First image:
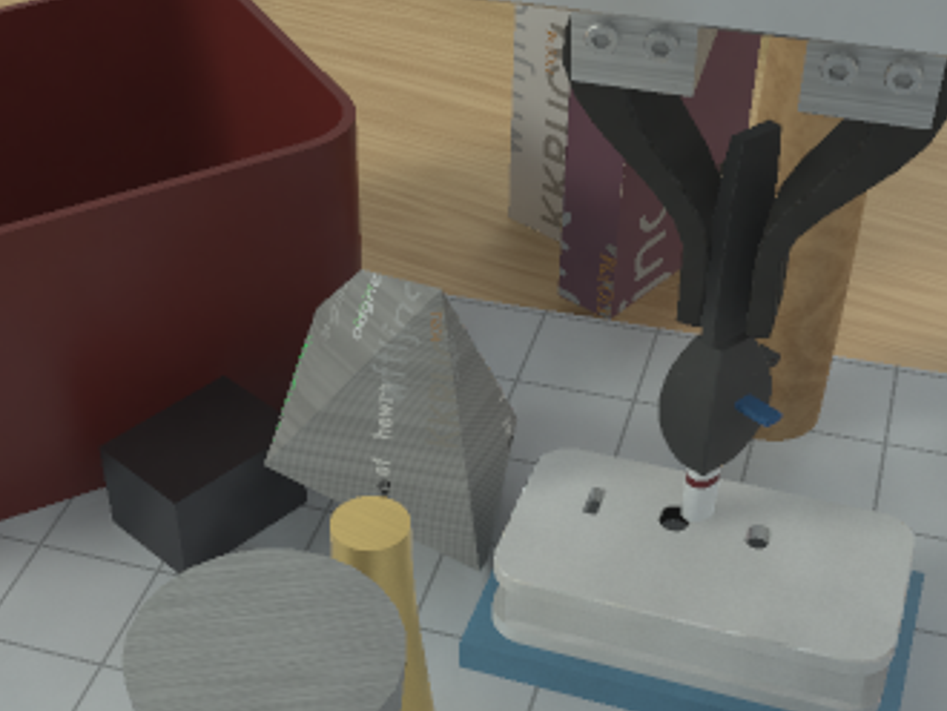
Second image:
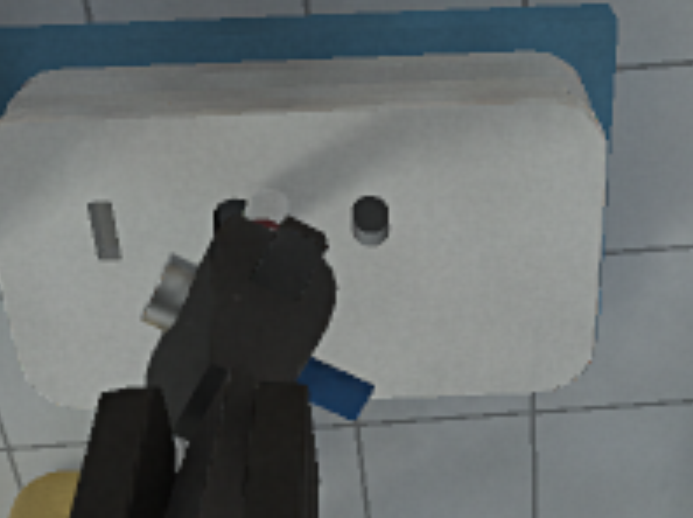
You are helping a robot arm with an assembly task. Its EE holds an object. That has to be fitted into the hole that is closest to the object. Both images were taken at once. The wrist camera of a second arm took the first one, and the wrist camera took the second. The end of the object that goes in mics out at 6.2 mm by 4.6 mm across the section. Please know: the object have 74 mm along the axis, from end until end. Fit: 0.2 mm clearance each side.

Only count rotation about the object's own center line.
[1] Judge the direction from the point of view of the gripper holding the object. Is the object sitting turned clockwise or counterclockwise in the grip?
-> clockwise

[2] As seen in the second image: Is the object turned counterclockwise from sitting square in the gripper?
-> no

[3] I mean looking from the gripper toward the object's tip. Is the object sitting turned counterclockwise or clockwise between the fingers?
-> clockwise
